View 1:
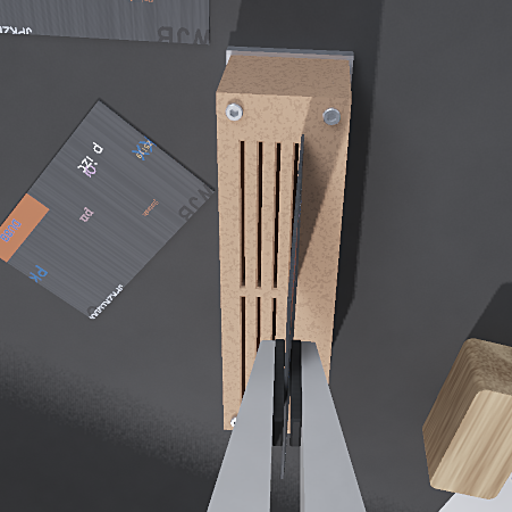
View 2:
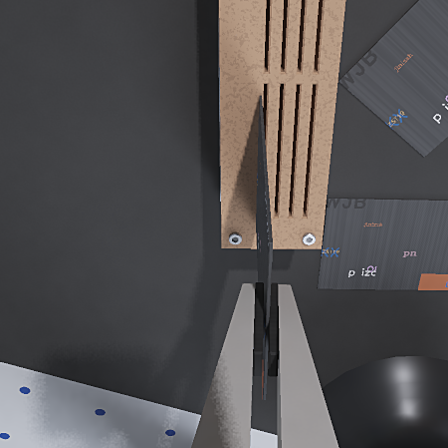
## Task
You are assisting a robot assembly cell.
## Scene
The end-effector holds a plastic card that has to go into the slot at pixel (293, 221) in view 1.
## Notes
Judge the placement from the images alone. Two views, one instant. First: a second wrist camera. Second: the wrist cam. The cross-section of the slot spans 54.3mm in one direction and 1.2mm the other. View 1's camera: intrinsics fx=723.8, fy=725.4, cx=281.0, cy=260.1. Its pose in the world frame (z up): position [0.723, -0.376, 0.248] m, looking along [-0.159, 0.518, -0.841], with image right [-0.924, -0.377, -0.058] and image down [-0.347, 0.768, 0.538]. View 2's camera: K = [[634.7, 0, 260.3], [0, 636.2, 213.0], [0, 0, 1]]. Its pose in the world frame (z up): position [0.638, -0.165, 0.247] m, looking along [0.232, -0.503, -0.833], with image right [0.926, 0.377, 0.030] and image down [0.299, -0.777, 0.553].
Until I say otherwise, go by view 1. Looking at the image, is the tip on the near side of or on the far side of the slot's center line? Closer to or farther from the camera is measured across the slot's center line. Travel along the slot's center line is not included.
near side

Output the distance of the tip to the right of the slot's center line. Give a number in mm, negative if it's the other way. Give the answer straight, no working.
1.5

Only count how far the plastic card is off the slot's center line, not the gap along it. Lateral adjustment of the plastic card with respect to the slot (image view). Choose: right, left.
Left

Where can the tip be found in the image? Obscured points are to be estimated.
[299, 212]

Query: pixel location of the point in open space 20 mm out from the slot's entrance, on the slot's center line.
[290, 254]

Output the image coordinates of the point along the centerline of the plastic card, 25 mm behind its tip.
[296, 253]

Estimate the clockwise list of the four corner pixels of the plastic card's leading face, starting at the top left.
[301, 138], [304, 138], [297, 277], [295, 277]

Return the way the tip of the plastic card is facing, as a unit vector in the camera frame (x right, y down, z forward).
[0.06, -0.54, 0.84]

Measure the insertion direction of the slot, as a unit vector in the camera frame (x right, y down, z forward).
[0.06, -0.54, 0.84]

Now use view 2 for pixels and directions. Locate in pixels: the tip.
[258, 164]

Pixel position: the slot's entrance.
[263, 155]

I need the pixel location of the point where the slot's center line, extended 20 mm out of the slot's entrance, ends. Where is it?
[265, 183]

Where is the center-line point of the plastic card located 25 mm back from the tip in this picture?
[260, 200]

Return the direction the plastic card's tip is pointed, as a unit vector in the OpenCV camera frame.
[-0.03, -0.55, 0.83]

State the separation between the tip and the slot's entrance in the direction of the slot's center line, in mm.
0.2

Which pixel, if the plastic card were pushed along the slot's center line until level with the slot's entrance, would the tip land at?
[258, 163]

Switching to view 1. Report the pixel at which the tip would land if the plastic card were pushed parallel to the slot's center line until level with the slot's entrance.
[299, 211]

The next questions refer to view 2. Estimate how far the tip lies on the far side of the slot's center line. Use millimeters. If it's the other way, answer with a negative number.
3.5
